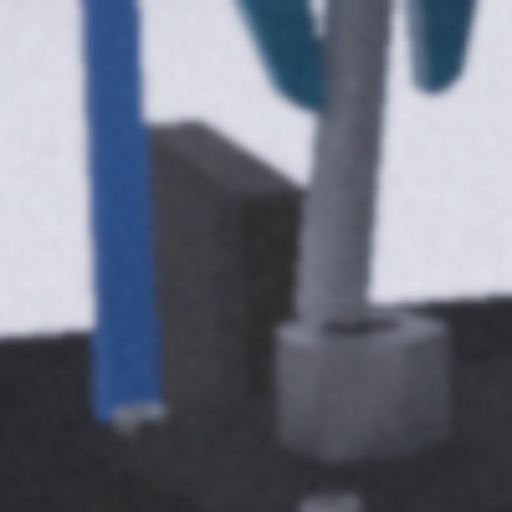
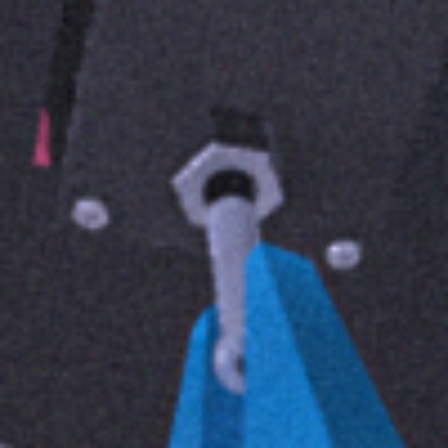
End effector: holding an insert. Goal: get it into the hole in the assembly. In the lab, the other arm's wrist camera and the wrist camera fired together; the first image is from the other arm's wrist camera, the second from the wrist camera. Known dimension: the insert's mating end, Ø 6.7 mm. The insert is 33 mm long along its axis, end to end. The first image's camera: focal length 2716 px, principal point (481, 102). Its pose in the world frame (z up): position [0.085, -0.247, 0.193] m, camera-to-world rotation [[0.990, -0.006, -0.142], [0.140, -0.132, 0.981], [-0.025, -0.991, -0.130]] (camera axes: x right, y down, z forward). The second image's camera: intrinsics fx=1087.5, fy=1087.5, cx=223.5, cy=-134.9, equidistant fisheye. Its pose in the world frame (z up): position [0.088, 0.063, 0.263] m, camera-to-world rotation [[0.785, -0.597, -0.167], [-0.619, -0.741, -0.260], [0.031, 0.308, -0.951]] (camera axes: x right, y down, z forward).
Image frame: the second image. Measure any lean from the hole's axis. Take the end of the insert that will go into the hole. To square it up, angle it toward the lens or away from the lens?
Toward the lens

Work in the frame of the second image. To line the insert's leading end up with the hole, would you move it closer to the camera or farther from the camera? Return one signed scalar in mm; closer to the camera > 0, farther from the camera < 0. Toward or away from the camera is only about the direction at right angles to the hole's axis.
+3

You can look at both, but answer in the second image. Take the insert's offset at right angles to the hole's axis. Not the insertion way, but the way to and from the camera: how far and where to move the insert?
3 mm closer to the camera
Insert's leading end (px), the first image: (333, 314)
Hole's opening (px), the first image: (361, 325)
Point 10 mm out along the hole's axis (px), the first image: (358, 217)
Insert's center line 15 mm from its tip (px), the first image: (346, 150)
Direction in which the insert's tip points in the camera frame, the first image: [-0.09, 0.99, 0.09]
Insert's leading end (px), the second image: (231, 218)
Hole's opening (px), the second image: (230, 191)
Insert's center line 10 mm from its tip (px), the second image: (238, 257)
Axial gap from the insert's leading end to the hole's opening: 2 mm
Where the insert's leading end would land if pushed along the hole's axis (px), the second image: (231, 211)
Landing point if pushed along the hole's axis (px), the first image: (333, 331)
